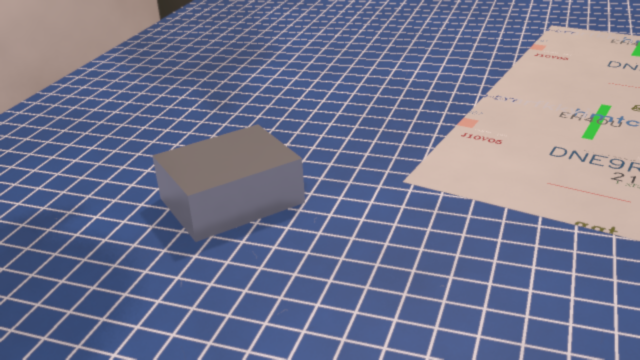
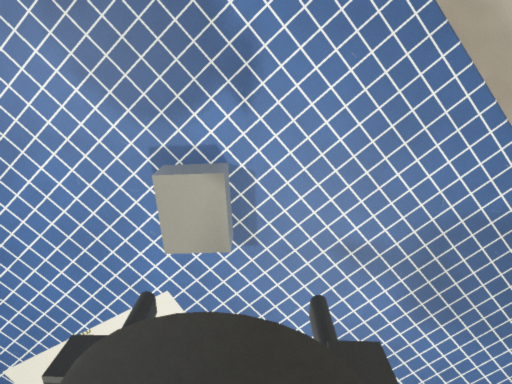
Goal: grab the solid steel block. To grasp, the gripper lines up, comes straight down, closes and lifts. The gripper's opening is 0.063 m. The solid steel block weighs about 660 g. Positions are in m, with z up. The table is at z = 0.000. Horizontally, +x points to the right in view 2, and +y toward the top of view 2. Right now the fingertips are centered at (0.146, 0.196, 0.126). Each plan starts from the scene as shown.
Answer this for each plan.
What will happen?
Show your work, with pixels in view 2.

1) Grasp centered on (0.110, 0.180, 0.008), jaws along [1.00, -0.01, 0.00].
Open fingertips: (161, 217) and (240, 218)
Their height above the table: 0.008 m
Way in: clear.
The fingers overlap it by 0.019 m from their tips.
Width at the pads: 0.050 m
Once gripped, the pads press on it head-on.
Weight: about 660 g
Center of mass: (196, 208), 0.010 m horizontally from the middle of where it's gripped
The pads can hold that.
Answer: It's held firmly, and lifts cleanly.

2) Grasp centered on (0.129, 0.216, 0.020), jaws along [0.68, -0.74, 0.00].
Open fingertips: (188, 146) and (250, 208)
Their height above the table: 0.020 m
Way in: clear.
The fingers overlap it by 0.007 m from their tips.
They meet a corner or a slope.
That's too steep for friction to hold.
Answer: It slips out as the fingers close.

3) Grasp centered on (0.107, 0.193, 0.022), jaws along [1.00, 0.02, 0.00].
Open fingertips: (150, 210) and (235, 209)
Their height above the table: 0.022 m
Way in: clear.
The fingers overlap it by 0.005 m from their tips.
Width at the pads: 0.050 m
Once gripped, the pads press on it head-on.
Weight: about 660 g
Center of mass: (196, 208), 0.003 m horizontally from the middle of where it's gripped
The pads can hold that.
Answer: It's held firmly, and lifts cleanly.
